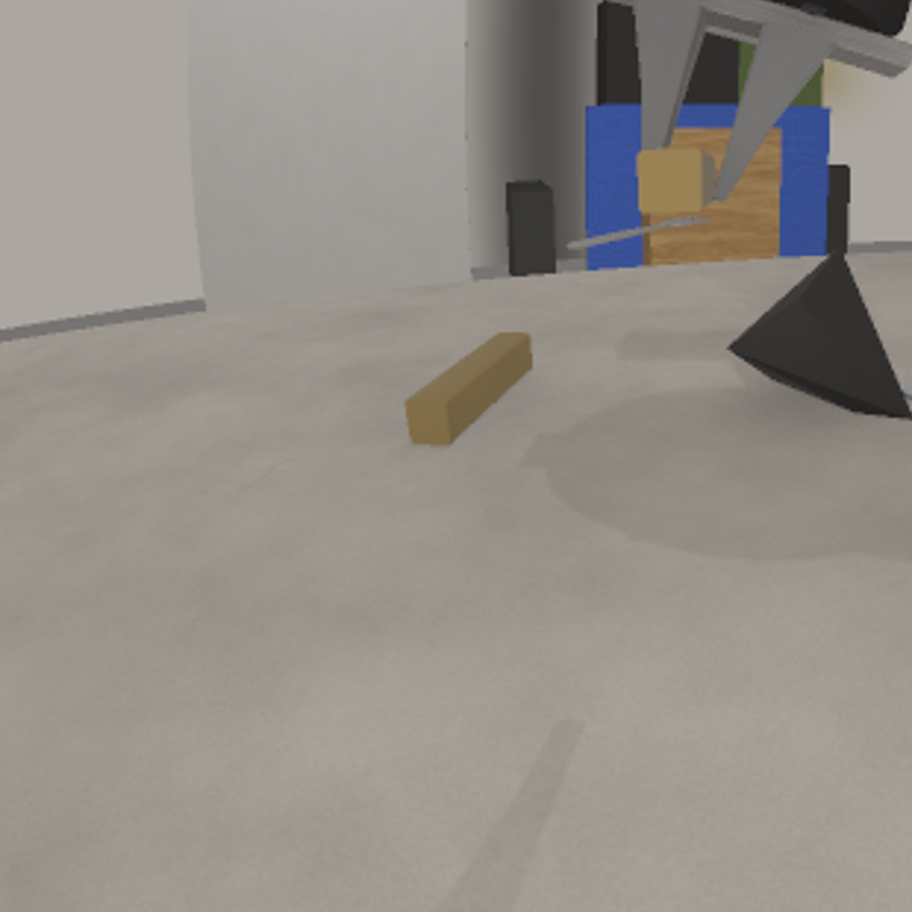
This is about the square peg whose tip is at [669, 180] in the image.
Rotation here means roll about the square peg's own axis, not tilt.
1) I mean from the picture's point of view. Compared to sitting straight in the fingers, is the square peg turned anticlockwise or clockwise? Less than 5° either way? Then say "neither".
Anticlockwise
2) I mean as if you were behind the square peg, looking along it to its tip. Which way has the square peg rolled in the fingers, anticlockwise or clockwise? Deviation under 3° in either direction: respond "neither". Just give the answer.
Clockwise
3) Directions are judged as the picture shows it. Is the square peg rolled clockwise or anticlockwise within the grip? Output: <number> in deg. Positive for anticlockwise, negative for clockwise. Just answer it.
+16
